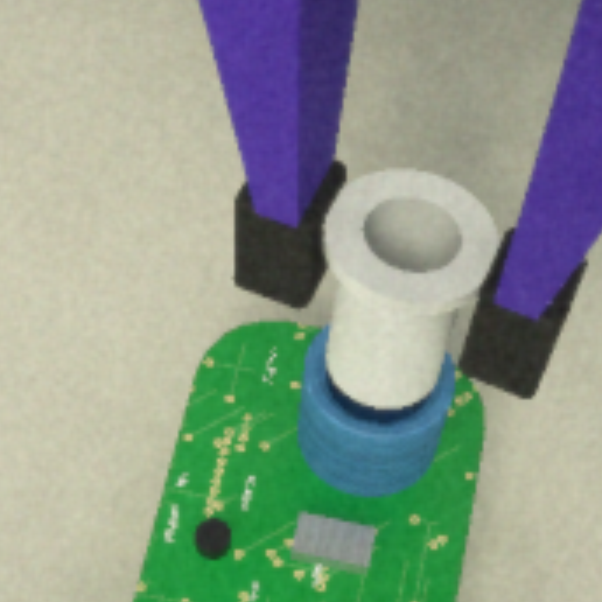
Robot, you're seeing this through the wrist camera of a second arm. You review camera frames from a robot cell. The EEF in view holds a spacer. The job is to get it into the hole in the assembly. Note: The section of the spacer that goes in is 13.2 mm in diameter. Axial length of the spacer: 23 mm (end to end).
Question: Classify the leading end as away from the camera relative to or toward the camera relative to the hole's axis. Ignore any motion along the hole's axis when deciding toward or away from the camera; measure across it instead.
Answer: toward

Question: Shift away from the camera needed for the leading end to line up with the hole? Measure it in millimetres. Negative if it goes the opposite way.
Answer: 4.2

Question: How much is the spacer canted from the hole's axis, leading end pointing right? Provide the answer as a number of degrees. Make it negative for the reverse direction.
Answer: -1

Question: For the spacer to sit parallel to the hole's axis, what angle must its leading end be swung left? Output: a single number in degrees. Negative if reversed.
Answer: -1

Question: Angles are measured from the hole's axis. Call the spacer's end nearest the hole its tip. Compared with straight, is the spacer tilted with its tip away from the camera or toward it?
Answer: It's tilted with its tip toward the camera.

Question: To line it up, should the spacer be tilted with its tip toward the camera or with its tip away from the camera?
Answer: Tilt it 2° with its tip away from the camera.

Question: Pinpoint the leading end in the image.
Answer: (383, 360)

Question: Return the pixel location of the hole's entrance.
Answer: (380, 371)

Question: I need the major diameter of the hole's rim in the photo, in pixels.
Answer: 110 px

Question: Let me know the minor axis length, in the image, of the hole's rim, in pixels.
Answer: 91 px

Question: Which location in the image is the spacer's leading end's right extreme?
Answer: (439, 372)

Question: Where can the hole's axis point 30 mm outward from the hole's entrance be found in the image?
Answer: (410, 222)

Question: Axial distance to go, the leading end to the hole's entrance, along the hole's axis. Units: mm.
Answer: 9.0 mm

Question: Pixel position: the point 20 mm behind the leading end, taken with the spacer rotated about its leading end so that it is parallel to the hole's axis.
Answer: (403, 258)

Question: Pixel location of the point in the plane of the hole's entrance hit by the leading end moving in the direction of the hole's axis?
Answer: (375, 399)
